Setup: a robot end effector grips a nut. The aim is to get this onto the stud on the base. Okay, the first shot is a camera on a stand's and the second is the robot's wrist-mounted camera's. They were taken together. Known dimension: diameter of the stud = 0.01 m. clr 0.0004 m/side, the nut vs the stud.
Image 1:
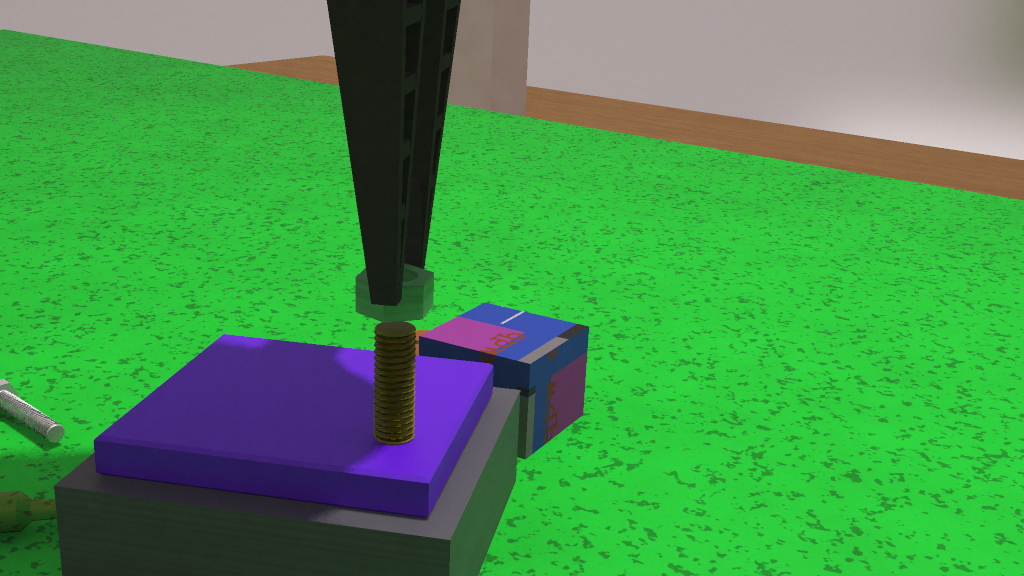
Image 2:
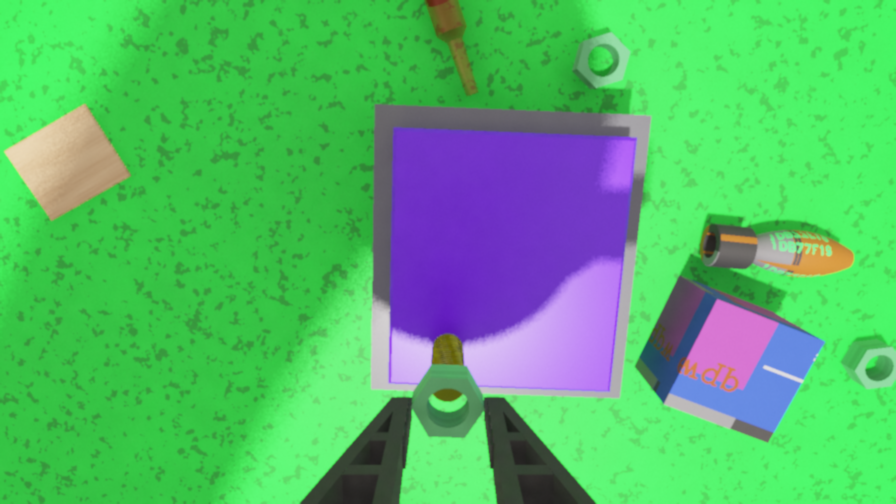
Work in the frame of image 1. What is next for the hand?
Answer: It's lined up and straight, so push it straight on.
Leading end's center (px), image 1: [394, 309]
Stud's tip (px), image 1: [395, 327]
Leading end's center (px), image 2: [447, 392]
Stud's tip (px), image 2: [447, 386]
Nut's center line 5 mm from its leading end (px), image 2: [447, 401]
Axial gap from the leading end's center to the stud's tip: 4.3 mm
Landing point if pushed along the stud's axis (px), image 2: [447, 385]
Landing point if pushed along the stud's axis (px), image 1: [394, 327]
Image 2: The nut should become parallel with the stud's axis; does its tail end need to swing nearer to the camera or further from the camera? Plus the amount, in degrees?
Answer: 0.0°
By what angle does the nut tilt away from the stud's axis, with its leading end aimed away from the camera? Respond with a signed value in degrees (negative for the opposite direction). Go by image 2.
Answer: 0.0
